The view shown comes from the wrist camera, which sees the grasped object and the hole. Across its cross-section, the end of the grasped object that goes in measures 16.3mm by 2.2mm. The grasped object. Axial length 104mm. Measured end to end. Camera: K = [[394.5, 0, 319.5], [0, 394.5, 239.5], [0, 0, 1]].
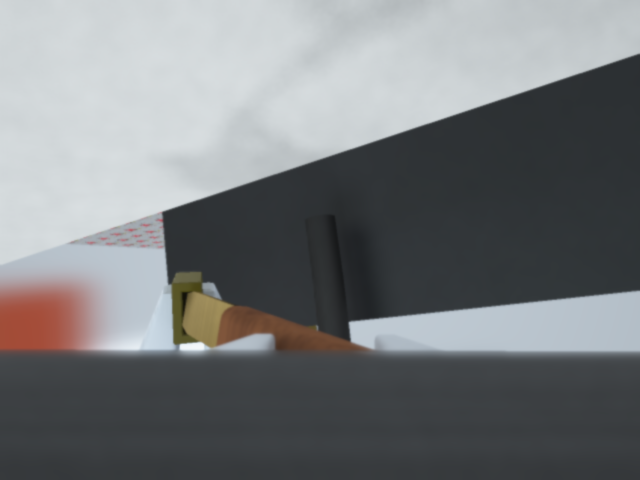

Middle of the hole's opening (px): (187, 313)
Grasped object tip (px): (186, 309)
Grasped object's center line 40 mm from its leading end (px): (228, 329)
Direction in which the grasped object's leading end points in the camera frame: [-0.61, -0.02, 0.79]
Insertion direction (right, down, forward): [-0.28, -0.08, 0.96]
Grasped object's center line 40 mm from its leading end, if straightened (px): (180, 341)
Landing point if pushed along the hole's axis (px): (186, 306)
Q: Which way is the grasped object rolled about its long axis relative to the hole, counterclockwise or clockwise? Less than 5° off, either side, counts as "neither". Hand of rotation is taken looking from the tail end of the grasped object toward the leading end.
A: Clockwise
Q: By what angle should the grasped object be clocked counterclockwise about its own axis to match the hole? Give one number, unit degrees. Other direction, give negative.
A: 12
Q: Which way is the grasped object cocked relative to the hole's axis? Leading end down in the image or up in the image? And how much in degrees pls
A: Down, 2°
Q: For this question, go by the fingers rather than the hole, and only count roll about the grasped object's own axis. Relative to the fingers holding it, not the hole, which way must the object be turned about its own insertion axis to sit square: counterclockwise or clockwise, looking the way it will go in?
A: Counterclockwise
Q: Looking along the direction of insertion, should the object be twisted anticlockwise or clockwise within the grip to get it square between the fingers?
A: anticlockwise
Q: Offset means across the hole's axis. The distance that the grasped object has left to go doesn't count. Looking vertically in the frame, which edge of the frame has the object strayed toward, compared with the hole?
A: The top edge
